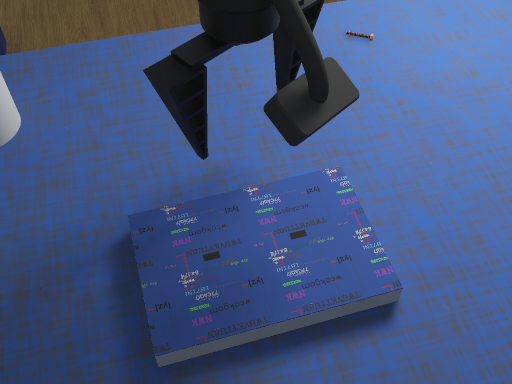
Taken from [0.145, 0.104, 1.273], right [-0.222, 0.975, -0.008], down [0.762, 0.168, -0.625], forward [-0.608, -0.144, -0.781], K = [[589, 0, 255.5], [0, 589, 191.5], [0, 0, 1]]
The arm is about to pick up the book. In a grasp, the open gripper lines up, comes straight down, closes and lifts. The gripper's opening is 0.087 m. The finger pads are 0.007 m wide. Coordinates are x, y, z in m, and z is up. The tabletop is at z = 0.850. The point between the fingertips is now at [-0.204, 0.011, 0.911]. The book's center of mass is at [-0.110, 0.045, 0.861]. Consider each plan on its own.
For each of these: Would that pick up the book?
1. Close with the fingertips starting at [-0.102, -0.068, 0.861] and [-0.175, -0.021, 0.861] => No
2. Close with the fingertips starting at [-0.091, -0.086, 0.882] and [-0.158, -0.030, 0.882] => No
